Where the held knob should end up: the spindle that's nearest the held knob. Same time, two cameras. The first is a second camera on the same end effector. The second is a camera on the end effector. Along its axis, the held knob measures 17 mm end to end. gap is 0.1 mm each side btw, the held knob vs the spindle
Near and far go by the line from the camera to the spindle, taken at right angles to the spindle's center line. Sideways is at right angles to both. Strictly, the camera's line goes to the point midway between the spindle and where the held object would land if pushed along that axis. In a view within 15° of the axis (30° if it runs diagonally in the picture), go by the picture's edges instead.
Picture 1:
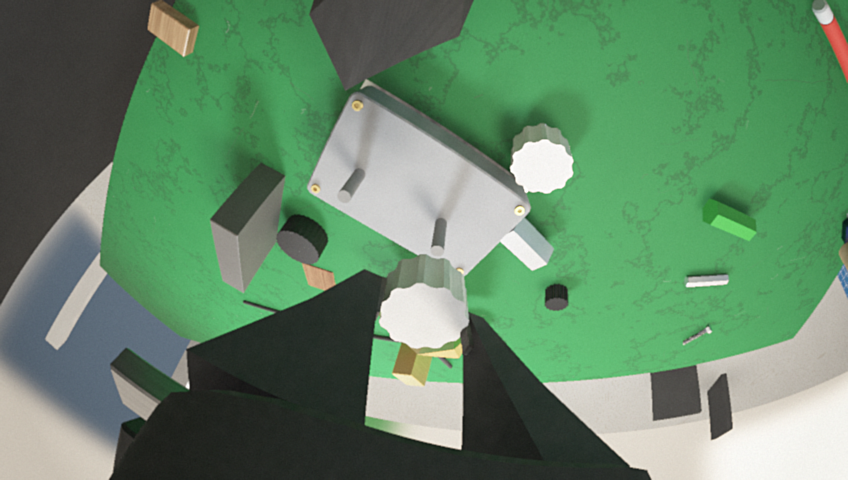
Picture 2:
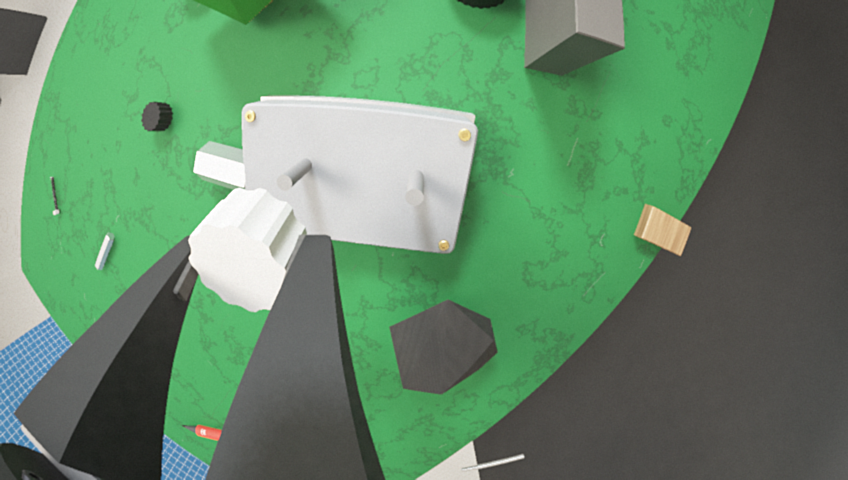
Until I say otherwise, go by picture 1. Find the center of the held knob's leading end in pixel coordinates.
(425, 288)

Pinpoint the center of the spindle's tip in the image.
(437, 251)

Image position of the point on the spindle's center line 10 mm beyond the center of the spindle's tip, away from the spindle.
(435, 265)

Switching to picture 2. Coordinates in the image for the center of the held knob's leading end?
(260, 233)

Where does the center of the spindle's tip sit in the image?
(284, 182)

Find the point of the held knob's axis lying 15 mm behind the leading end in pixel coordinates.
(239, 266)

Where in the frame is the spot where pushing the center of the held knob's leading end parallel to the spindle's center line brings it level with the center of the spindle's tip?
(296, 194)

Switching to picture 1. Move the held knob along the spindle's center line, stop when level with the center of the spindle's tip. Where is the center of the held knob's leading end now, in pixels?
(433, 240)

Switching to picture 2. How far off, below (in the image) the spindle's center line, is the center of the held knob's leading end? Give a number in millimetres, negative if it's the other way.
6.5

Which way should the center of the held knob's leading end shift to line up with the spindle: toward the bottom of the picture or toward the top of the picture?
Up

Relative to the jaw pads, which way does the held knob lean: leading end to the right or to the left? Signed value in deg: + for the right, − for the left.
1

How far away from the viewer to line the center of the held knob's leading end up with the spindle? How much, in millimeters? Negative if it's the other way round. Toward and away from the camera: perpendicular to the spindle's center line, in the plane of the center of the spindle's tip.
0.4

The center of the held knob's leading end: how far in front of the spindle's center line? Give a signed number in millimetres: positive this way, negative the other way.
0.4

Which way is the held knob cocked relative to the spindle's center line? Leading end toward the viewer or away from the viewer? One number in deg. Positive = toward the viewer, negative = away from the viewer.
5

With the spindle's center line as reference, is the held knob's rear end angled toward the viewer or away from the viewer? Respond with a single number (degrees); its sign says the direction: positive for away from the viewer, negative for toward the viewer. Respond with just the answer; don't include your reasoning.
5

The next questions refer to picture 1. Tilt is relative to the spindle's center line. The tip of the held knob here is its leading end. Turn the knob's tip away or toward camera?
toward
